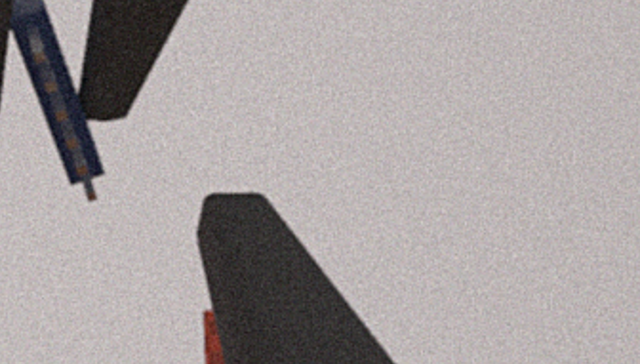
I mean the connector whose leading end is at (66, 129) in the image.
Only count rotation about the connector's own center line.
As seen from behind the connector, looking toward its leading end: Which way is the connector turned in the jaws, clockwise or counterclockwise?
clockwise
